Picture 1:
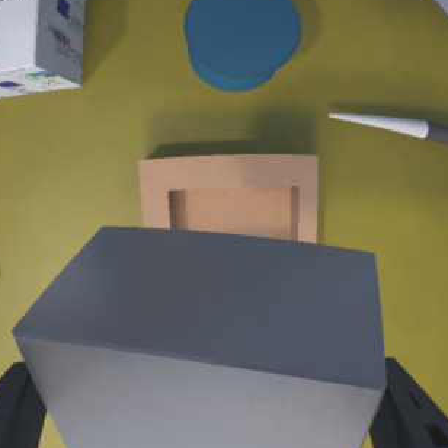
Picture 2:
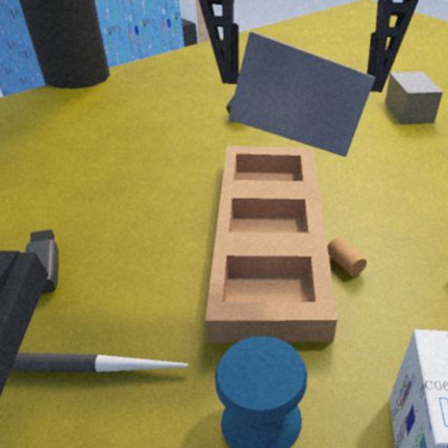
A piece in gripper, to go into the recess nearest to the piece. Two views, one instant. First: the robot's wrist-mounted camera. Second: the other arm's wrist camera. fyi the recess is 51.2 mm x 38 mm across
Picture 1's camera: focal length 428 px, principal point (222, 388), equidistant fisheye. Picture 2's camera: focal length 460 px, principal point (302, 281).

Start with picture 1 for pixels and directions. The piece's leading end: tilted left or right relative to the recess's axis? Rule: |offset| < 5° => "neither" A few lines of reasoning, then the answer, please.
Leading end at (232, 313)
30 mm back along its center line: (191, 433)
If it were straight, that would be at (245, 393)
The difference has a component of 54.3 px left
At about 6.89 px/mm, that's 54.3 / 6.89 = 7.9 mm
Its tail end leans asin(7.9 / 30) = 15° that way, so its leading end points right
Answer: Right
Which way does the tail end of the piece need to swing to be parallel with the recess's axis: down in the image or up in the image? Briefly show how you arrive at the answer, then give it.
Leading end at (232, 313)
30 mm back along its center line: (191, 433)
If it were straight, that would be at (245, 393)
The difference has a component of 47.2 px down in the image
At about 5.64 px/mm, that's 47.2 / 5.64 = 8.4 mm
Its tail end leans asin(8.4 / 30) = 16° that way, so its leading end points up in the image
Answer: Up
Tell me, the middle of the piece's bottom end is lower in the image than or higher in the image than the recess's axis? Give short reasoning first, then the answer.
Leading end at (232, 313), recess at (235, 233)
Gap along the axis ≈ 91.1 mm
Pushed straight in, it lands at (217, 230)
Its miss has a component of 3.1 px up in the image
Scale that way ≈ 2.42 px/mm
Offset = 3.1 / 2.42 = 1.3 mm
Answer: Higher
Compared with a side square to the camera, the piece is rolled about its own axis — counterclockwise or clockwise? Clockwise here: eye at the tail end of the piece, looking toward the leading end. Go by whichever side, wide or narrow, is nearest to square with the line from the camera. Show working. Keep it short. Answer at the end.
Across its leading end, its midline runs from (120, 300) to (353, 331)
Square to the camera, that would run from (119, 276) to (344, 353)
So it's rolled about 15° counterclockwise
Answer: Counterclockwise
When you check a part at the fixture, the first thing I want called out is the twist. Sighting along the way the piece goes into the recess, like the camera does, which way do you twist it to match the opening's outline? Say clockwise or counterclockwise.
counterclockwise
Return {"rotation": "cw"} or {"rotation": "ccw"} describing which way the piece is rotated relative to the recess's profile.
{"rotation": "cw"}
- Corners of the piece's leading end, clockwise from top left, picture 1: (106, 227), (371, 253), (338, 391), (133, 359)
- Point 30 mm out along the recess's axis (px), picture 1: (241, 250)
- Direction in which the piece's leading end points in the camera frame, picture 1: [0.22, -0.73, 0.65]
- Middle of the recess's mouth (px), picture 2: (269, 277)
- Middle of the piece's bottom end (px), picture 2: (287, 130)
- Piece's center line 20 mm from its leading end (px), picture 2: (301, 83)
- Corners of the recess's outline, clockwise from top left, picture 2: (226, 255), (311, 256), (315, 302), (221, 302)
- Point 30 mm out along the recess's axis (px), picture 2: (269, 237)
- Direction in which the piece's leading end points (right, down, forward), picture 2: [-0.31, 0.84, 0.44]
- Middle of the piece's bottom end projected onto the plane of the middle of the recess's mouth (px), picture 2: (281, 279)
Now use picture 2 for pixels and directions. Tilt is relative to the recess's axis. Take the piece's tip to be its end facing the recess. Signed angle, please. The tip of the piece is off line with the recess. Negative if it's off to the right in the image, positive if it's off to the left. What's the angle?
15°
